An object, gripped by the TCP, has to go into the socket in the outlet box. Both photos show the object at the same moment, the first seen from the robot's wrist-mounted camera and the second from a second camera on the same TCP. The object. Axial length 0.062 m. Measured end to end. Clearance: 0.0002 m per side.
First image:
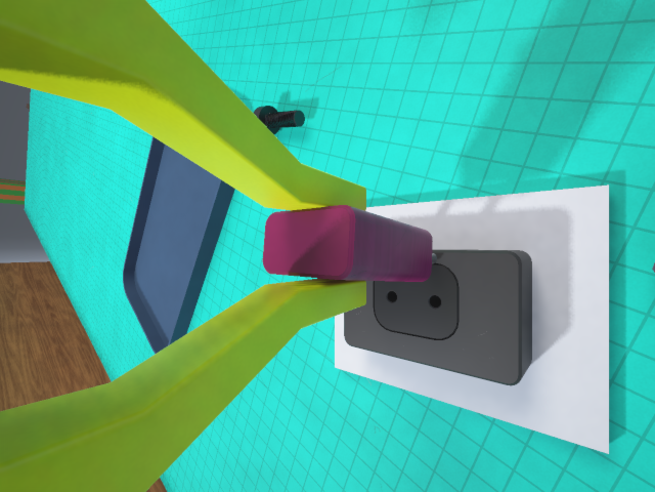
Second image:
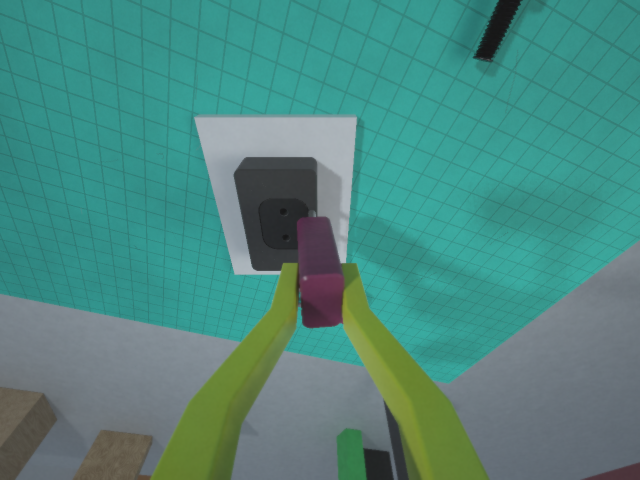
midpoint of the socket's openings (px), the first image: (412, 299)
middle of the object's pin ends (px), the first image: (409, 257)
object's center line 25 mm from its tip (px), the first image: (376, 253)
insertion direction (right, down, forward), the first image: [0.65, 0.00, 0.76]
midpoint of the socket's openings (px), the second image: (284, 225)
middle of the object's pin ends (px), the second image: (312, 226)
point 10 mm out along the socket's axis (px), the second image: (283, 234)
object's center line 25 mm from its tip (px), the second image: (315, 251)
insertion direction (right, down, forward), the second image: [0.00, -0.59, 0.81]
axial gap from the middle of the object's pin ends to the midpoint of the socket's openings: 1.5 mm
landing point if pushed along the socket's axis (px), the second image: (312, 224)
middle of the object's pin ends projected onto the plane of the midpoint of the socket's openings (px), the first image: (411, 257)

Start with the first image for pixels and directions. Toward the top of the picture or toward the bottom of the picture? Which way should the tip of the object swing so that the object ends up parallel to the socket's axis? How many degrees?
up, 5 degrees

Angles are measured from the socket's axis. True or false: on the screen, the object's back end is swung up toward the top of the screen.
True

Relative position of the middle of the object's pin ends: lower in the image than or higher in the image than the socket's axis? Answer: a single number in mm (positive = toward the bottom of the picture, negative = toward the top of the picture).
-16.6

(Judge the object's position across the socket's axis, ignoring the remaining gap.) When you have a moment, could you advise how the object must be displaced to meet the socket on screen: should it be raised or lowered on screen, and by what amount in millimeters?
Lowered, 16.6 mm
